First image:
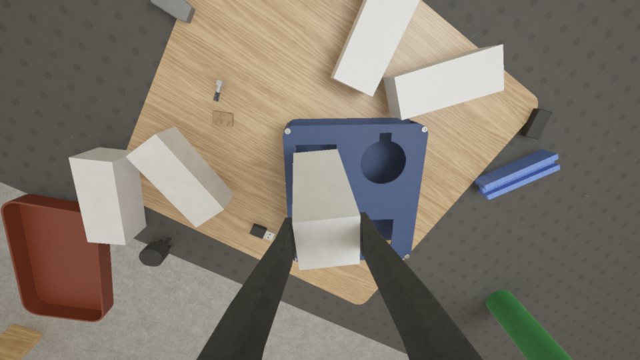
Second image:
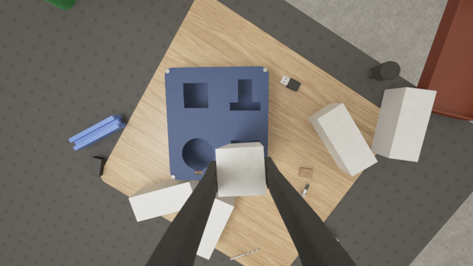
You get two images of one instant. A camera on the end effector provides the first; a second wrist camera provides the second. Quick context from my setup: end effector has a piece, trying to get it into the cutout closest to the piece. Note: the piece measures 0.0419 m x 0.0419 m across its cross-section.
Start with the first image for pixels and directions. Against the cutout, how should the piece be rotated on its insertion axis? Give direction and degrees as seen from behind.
Clockwise 4°
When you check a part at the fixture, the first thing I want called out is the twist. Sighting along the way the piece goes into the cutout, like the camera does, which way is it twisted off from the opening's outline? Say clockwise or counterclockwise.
counterclockwise
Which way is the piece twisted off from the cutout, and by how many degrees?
Counterclockwise, 4°
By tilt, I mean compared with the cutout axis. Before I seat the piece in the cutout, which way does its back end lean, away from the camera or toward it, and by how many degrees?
Away from the camera, by 9 degrees.
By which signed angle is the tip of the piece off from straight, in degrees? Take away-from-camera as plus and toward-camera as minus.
-9°
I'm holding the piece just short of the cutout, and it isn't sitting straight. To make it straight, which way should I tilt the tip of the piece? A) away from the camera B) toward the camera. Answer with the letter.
A
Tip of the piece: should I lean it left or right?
Right.
